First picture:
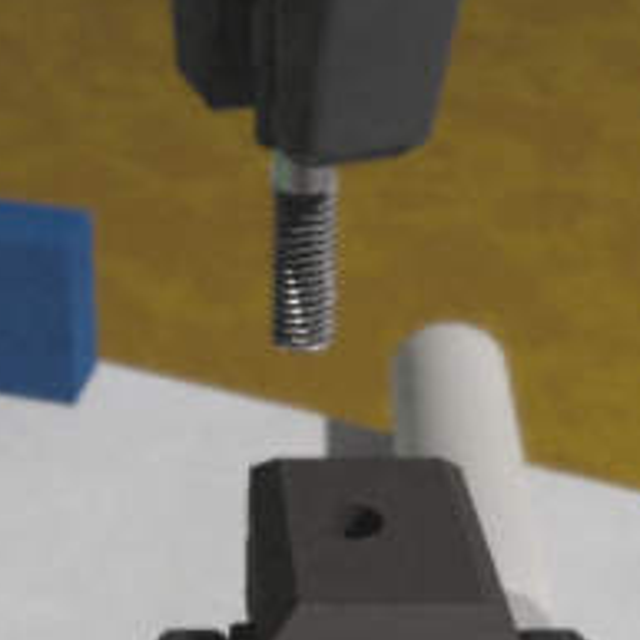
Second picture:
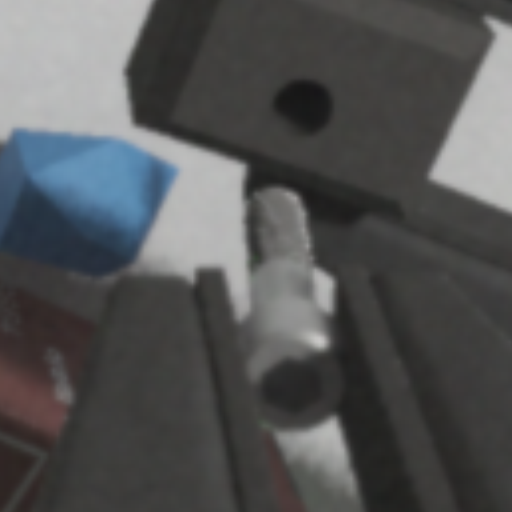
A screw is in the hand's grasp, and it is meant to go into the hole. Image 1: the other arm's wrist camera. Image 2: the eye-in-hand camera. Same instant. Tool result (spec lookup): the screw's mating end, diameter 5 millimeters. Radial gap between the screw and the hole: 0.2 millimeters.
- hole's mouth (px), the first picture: (350, 520)
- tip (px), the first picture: (301, 341)
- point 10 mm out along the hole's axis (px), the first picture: (358, 413)
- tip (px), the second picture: (273, 215)
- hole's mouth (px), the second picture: (302, 108)
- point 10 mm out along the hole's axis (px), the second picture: (320, 154)
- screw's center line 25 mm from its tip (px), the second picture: (290, 373)
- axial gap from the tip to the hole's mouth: 14.9 mm
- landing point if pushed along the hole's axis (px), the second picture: (251, 141)
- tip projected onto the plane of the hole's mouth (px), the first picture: (293, 501)
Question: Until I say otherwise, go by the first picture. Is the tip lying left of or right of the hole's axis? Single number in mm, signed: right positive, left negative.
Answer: -4.8
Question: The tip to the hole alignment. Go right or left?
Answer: right
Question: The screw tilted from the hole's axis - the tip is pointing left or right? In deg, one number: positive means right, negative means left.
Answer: 2
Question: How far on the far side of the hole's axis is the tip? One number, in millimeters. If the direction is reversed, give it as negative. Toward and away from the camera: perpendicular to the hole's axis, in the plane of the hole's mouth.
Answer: 2.4
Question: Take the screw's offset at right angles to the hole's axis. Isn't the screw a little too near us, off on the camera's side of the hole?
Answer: No
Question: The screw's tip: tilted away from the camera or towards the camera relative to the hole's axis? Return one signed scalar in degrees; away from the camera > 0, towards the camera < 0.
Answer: -5
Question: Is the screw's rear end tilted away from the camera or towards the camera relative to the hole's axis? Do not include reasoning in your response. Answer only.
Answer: away
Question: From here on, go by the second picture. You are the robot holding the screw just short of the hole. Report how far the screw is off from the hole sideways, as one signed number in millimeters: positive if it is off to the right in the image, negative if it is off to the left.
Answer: -5.2 mm
